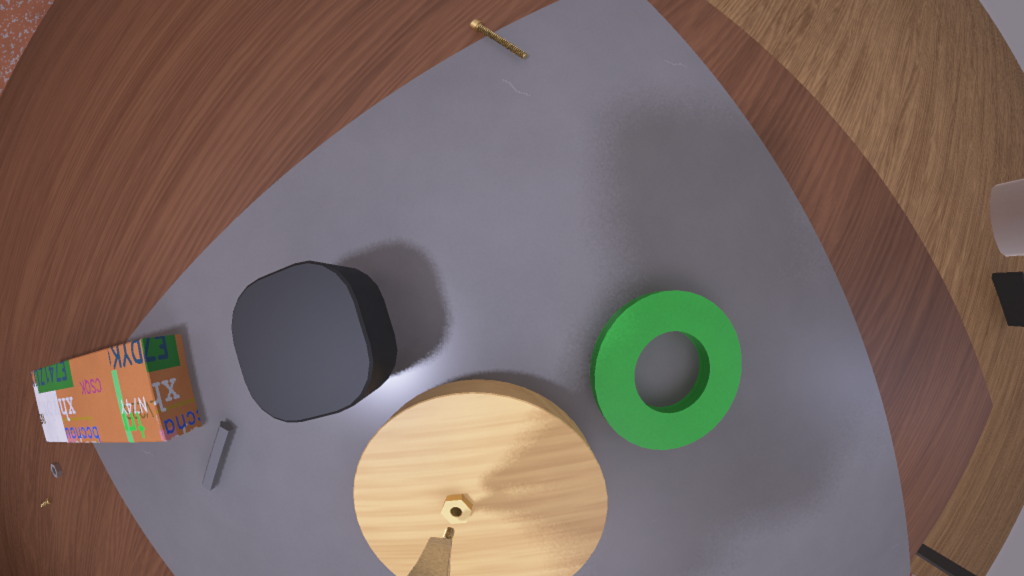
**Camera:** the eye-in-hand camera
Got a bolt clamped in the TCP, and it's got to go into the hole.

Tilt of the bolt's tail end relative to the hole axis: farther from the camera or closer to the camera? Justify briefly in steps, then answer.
Tip at [450, 530]
10 mm back along its center line: [446, 544]
If it were straight, that would be at [445, 548]
The difference has a component of 4.3 px closer to the camera
At about 2.69 px/mm, that's 4.3 / 2.69 = 1.6 mm
Its tail end leans asin(1.6 / 10) = 9° that way, so its tip points farther from the camera
So: Closer

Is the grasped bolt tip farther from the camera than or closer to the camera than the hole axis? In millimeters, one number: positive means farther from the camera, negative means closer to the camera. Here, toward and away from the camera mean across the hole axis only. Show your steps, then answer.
Tip at [450, 530], hole at [456, 512]
Gap along the axis ≈ 7.5 mm
Pushed straight in, it lands at [453, 518]
Its miss has a component of 7.1 px farther from the camera
Scale that way ≈ 2.54 px/mm
Offset = 7.1 / 2.54 = 2.8 mm
So: 2.8
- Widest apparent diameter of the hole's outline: 12 px
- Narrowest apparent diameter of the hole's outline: 9 px
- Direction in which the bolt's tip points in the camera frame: [-0.02, 0.16, 0.99]
